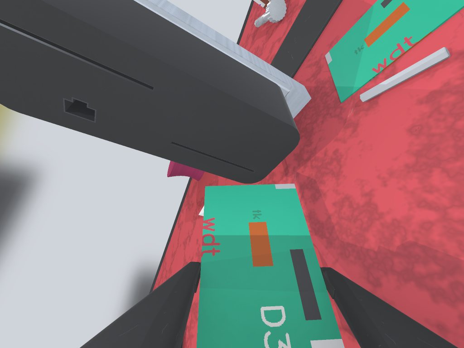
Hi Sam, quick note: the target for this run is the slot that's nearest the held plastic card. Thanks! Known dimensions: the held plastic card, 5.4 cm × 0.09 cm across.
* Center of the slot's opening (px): (216, 158)
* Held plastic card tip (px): (250, 185)
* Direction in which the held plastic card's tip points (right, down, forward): [-0.04, -0.76, 0.65]
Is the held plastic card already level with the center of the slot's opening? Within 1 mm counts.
No
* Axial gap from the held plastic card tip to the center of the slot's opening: 12 mm
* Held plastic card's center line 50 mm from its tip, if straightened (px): (261, 274)
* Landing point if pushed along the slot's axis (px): (248, 169)
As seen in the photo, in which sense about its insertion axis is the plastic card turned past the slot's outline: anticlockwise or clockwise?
anticlockwise
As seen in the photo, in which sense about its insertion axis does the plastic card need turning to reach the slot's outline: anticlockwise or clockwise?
clockwise
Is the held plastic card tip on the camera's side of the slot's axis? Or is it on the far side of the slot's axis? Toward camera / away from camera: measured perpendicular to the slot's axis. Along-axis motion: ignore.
Far side
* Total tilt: 0°
